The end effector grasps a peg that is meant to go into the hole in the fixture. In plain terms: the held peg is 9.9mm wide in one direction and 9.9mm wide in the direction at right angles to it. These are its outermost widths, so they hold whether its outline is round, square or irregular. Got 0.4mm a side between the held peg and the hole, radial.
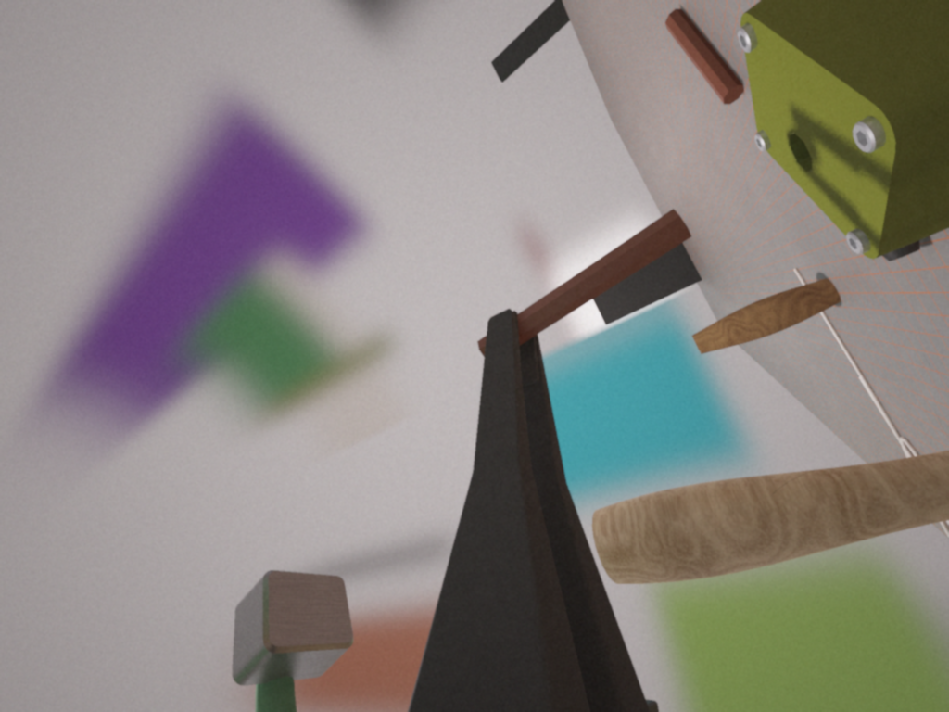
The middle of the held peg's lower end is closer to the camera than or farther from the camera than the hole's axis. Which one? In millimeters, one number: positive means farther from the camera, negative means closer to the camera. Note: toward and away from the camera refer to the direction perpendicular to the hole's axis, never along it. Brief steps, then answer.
Leading end at [681, 223], hole at [799, 153]
Gap along the axis ≈ 30.2 mm
Pushed straight in, it lands at [802, 156]
Its miss has a component of 0.6 px closer to the camera
Scale that way ≈ 1.48 px/mm
Offset = 0.6 / 1.48 = 0.4 mm
=> -0.4
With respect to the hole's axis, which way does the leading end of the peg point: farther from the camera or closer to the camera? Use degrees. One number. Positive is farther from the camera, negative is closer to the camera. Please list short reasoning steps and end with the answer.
If it were straight, the peg would be seen about 86° from end-on
It's seen about 82° from end-on
Its tail end leans 86 - 82 = 4° closer to the camera, so its leading end points farther from the camera
=> 4
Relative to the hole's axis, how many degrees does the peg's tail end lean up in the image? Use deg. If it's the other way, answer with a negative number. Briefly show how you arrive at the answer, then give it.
Leading end at [681, 223]
50 mm back along its center line: [542, 314]
If it were straight, that would be at [537, 302]
The difference has a component of 12.3 px down in the image
At about 2.81 px/mm, that's 12.3 / 2.81 = 4.4 mm
Its tail end leans asin(4.4 / 50) = 5° that way, so its leading end points up in the image
=> -5
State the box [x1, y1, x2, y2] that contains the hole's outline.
[788, 133, 811, 172]
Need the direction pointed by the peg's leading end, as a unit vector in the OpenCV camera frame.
[0.76, -0.50, -0.42]
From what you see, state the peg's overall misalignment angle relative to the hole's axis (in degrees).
6°
